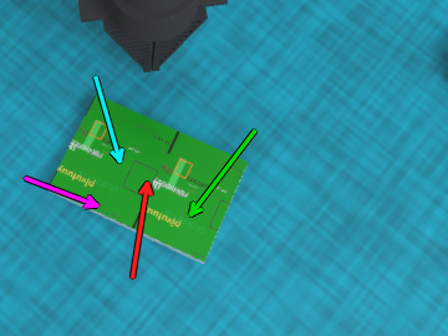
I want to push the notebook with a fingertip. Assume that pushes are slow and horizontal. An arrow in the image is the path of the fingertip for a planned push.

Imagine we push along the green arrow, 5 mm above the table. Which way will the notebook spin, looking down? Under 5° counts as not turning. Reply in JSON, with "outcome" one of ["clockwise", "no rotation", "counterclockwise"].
{"outcome": "clockwise"}
